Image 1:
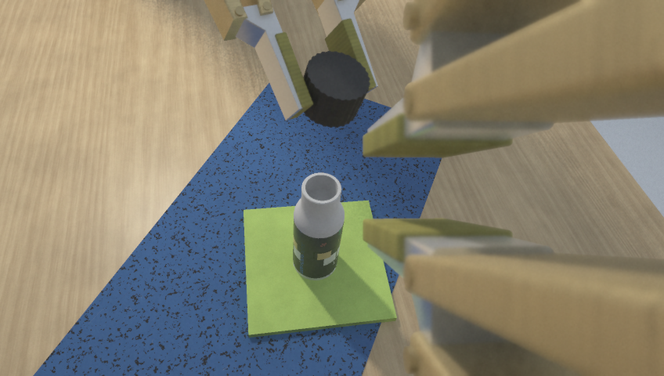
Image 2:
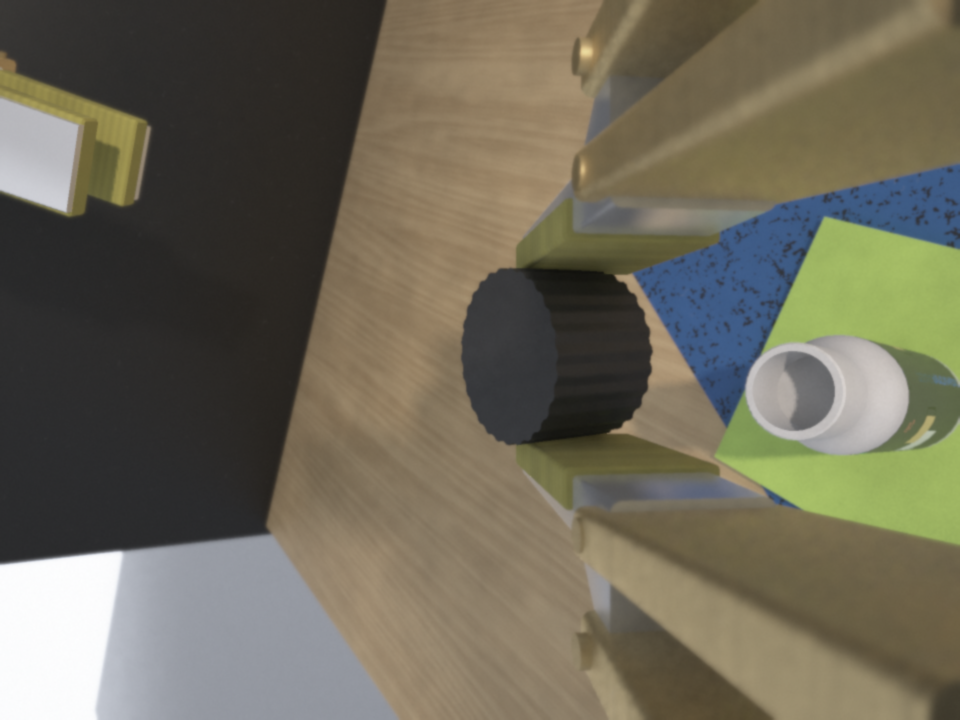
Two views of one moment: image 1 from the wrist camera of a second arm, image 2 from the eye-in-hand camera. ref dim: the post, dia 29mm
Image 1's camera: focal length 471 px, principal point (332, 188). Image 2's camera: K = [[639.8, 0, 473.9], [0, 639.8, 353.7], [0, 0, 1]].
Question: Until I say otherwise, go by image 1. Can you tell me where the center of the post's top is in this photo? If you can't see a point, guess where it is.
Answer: (321, 187)
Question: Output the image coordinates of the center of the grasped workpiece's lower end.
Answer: (327, 103)
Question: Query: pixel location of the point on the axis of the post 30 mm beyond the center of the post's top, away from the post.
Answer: (324, 160)
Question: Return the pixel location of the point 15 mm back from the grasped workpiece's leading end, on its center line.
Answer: (335, 84)
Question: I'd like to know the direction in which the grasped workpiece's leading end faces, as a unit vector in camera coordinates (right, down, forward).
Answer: [-0.27, 0.51, 0.82]
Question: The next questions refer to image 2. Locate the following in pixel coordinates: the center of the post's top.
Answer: (791, 390)
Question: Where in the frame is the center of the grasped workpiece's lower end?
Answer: (592, 352)
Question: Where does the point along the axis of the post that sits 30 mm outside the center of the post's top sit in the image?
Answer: (743, 386)
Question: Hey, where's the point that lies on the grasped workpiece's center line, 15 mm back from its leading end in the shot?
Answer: (535, 355)
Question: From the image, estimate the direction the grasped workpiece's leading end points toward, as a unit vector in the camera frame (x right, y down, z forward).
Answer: [0.87, -0.04, 0.50]
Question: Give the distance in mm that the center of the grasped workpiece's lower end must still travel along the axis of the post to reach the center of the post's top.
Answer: 87 mm
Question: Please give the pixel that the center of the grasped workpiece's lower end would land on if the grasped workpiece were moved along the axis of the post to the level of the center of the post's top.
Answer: (773, 373)
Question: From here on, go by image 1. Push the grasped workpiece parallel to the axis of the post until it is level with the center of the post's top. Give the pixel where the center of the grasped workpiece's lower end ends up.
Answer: (319, 195)
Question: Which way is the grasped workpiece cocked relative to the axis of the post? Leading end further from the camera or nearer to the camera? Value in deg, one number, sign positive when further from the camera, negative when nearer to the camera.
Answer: 5.4
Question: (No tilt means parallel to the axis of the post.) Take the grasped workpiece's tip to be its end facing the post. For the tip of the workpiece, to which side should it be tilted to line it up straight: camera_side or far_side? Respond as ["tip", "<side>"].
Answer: ["tip", "camera_side"]
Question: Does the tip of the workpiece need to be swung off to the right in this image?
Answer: Yes.
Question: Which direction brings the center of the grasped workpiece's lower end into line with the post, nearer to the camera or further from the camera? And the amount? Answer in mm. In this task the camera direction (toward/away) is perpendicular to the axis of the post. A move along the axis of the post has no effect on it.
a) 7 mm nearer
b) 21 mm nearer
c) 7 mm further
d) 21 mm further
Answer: c
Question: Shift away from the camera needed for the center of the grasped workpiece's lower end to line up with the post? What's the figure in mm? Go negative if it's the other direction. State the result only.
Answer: 7
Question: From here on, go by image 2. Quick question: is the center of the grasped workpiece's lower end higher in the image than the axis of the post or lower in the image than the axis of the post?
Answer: higher
